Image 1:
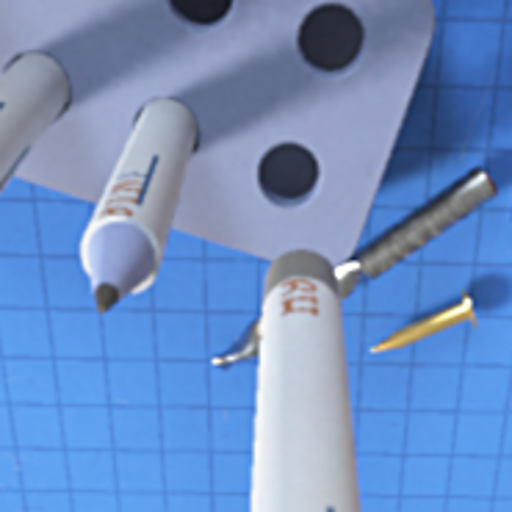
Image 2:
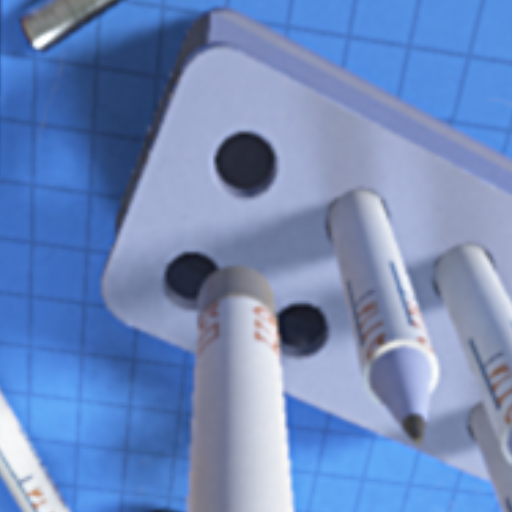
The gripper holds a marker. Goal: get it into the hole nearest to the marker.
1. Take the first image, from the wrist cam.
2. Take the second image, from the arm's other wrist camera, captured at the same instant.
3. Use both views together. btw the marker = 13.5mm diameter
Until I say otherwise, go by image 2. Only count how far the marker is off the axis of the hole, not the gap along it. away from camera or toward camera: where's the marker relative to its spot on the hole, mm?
away from camera, 2 mm
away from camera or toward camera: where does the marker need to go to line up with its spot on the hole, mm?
toward camera, 2 mm
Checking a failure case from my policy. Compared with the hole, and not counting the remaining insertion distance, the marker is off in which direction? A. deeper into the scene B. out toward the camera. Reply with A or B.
A
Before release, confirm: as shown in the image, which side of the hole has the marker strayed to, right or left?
Left
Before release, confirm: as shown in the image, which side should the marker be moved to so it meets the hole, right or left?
Right
